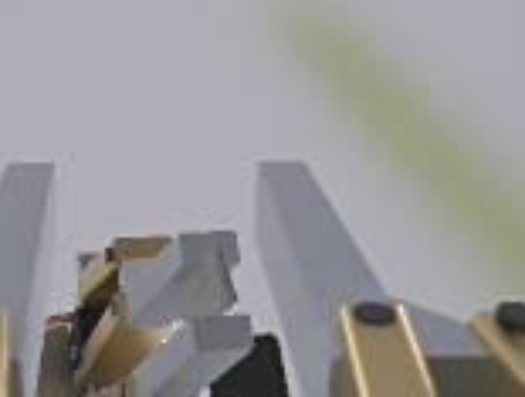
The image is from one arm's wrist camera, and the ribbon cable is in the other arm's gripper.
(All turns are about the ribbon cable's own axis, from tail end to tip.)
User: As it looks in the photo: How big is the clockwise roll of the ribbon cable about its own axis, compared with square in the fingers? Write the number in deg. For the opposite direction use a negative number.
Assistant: -10
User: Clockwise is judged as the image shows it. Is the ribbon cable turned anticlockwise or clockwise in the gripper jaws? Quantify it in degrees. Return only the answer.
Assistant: anticlockwise, 10°
